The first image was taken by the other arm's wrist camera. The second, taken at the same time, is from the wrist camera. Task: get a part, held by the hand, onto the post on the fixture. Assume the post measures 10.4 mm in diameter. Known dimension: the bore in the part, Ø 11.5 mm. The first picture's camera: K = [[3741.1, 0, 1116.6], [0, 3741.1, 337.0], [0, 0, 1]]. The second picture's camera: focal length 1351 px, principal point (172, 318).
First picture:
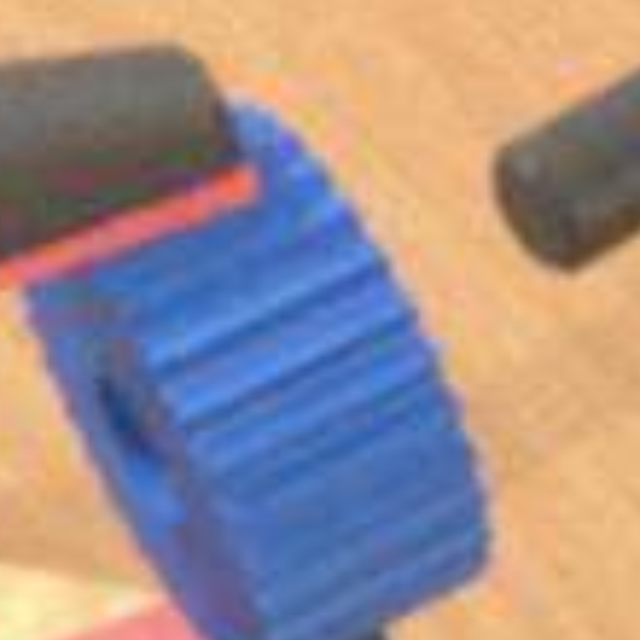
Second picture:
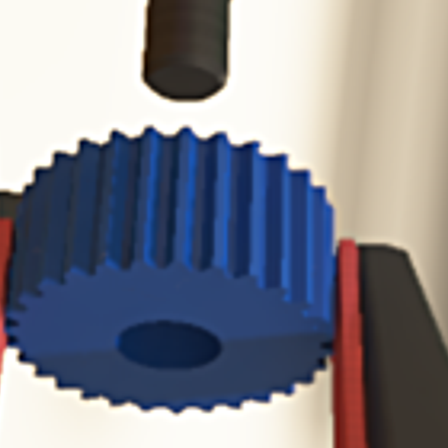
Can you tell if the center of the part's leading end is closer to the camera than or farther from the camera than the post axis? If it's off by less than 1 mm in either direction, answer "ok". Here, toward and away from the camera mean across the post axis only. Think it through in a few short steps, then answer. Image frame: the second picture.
The second picture: leading end at (176, 218), post at (184, 85)
The first picture: leading end at (357, 343), post at (527, 216)
Let g be the gap along the axis, d the offset away from the second picture's camera, and s the offset to the right in the second picture
s ≈ -0.1 mm
In the second picture it looks 14.8 mm out along the axis: 0.85 g + 0.53 d = 14.8
In the first picture it looks 14.1 mm out along the axis: 0.92 g - 0.29 d - 0.25 s = 14.1
Solving: g = 16.0 mm, d = 2.3 mm
Final answer: Farther
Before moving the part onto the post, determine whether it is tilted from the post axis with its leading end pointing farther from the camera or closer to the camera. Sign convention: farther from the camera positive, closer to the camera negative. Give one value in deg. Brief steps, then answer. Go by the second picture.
If it were straight, the part would be seen about 64° from end-on
It's seen about 57° from end-on
Its tail end leans 64 - 57 = 7° closer to the camera, so its leading end points farther from the camera
Final answer: 7
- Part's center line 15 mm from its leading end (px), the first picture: (154, 444)
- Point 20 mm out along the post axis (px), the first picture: (287, 357)
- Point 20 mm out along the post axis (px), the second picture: (175, 242)
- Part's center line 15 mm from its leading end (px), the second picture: (169, 336)
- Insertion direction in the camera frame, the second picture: [0.05, -0.93, 0.37]
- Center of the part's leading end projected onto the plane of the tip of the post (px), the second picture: (183, 96)
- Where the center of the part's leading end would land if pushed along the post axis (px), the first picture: (548, 231)
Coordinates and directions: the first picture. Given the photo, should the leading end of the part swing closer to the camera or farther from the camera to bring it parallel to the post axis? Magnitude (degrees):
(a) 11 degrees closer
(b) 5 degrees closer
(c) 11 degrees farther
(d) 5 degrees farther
d
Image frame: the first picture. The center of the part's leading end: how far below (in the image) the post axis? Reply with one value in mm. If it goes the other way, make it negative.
1.6
